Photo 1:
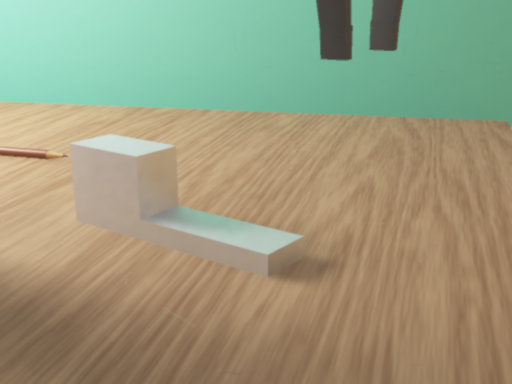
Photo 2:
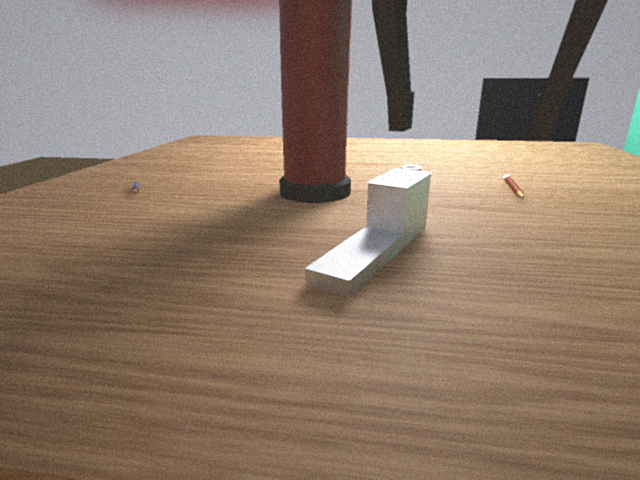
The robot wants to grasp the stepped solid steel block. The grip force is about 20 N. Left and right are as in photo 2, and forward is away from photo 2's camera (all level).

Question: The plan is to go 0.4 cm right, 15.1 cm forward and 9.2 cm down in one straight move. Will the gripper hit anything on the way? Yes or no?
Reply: Yes
